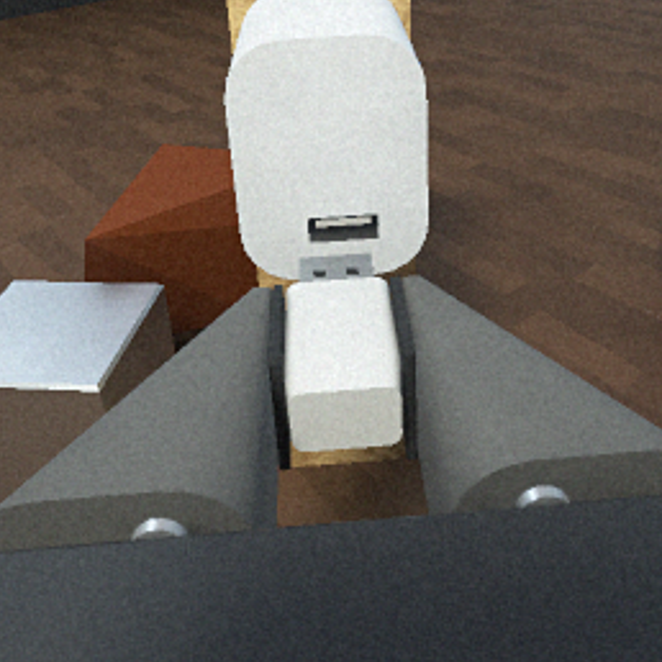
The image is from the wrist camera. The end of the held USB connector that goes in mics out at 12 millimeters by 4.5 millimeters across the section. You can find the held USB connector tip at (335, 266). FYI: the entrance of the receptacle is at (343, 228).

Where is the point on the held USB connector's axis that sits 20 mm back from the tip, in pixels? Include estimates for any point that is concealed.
(340, 337)
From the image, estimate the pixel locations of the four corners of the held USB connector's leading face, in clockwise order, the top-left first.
(298, 257), (370, 252), (371, 275), (300, 280)
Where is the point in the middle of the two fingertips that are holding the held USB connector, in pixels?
(340, 330)
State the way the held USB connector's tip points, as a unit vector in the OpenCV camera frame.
[-0.06, -0.40, 0.91]
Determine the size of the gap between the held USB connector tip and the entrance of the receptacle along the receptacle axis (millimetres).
7
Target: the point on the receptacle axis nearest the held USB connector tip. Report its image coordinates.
(345, 247)
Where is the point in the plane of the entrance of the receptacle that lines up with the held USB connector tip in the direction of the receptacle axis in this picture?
(334, 246)
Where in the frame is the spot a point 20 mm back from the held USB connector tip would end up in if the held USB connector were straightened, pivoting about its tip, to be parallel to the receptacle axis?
(340, 337)
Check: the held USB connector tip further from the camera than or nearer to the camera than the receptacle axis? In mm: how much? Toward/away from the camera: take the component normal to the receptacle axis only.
3 mm further
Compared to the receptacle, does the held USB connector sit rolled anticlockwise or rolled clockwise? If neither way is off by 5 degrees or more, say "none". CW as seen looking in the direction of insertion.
none
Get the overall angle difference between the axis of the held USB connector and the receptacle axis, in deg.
0
